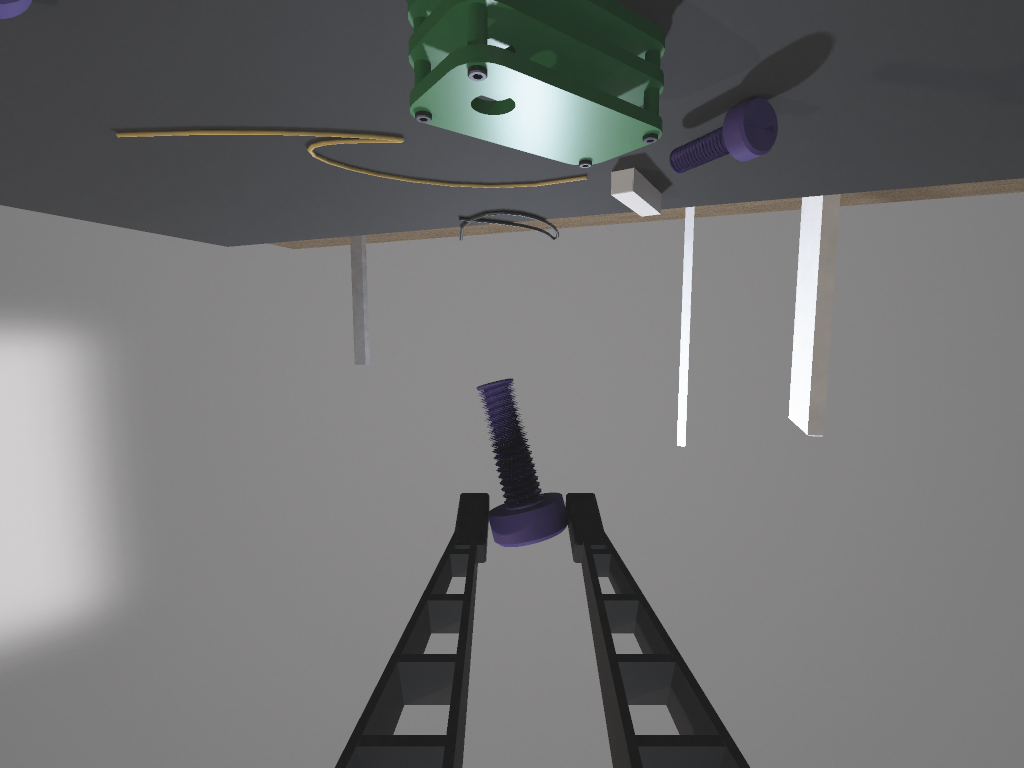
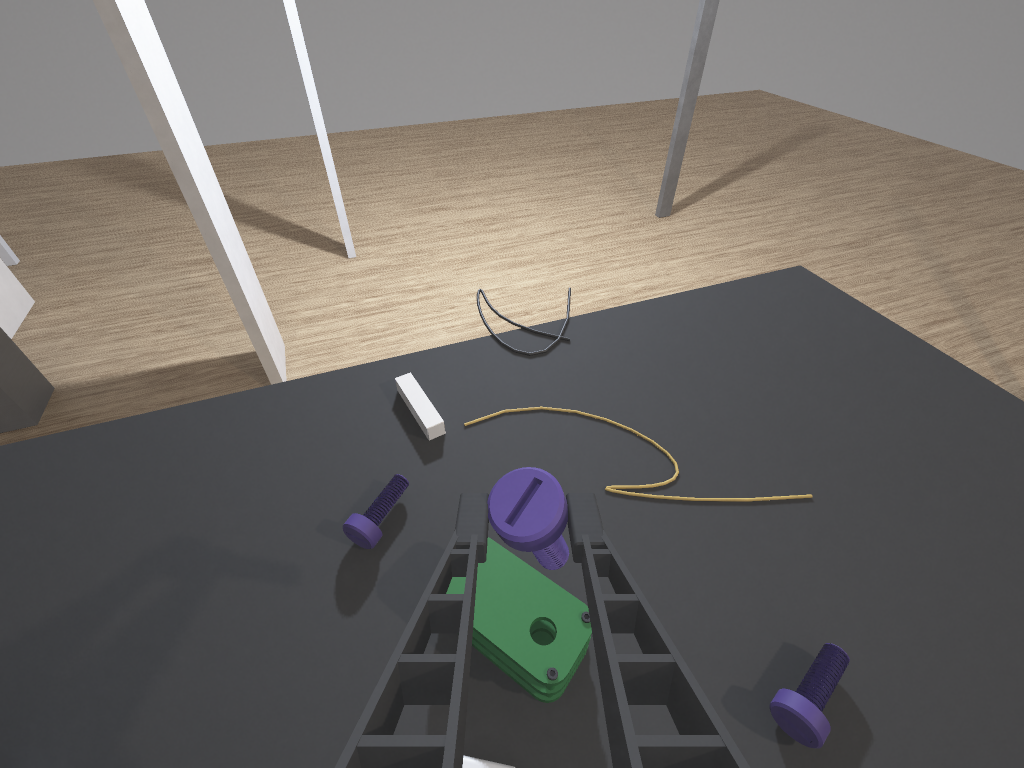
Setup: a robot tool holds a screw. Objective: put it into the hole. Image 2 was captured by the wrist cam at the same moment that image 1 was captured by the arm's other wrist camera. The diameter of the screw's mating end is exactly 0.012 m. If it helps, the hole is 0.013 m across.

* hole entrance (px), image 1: [493, 105]
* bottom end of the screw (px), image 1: [494, 382]
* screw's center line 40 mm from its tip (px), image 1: [527, 513]
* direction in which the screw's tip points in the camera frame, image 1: [-0.24, -0.97, 0.05]
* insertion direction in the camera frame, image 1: [0.00, -0.99, -0.11]
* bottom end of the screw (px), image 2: [552, 553]
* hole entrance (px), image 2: [543, 630]
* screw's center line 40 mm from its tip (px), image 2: [528, 509]
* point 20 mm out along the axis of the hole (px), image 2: [545, 613]
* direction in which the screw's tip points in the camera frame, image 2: [0.24, 0.60, 0.77]
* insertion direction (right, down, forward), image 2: [0.00, 0.73, 0.68]
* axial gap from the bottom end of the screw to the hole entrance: 81 mm
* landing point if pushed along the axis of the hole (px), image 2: [543, 637]
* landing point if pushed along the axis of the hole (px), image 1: [493, 99]
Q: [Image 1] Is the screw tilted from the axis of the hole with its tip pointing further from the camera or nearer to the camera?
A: further
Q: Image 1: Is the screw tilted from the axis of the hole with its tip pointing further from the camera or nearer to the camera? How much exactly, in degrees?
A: further, 10°
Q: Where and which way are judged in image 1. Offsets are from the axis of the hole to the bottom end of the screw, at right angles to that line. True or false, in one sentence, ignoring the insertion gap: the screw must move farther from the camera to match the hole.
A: True, it must move farther from the camera.
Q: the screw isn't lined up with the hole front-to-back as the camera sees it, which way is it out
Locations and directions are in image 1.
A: forward, toward the camera
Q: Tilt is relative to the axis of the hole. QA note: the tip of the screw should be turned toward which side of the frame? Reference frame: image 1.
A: Right
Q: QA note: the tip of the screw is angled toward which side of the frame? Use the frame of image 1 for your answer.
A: Left
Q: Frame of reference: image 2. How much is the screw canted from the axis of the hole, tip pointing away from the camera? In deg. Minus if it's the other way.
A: 12
